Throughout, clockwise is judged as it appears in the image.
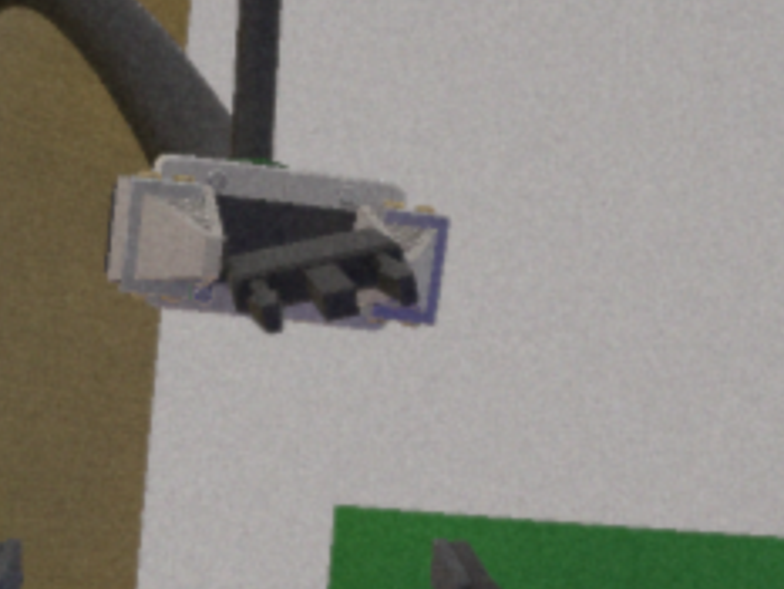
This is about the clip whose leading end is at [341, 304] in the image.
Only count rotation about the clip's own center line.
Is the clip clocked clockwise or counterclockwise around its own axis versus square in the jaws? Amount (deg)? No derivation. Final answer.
counterclockwise, 19 degrees

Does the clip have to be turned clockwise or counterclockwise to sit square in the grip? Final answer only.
clockwise
